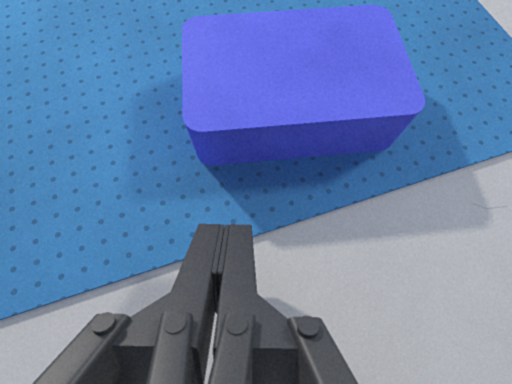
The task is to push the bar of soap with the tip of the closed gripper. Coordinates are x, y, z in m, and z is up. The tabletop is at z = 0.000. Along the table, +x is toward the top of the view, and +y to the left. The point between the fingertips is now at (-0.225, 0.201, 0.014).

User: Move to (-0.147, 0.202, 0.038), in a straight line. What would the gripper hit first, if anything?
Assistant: The bar of soap

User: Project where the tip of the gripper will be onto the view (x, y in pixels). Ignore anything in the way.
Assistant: (224, 18)

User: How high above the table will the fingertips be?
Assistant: 0.038 m

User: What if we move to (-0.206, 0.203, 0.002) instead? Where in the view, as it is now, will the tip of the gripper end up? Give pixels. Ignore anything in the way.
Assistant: (225, 201)
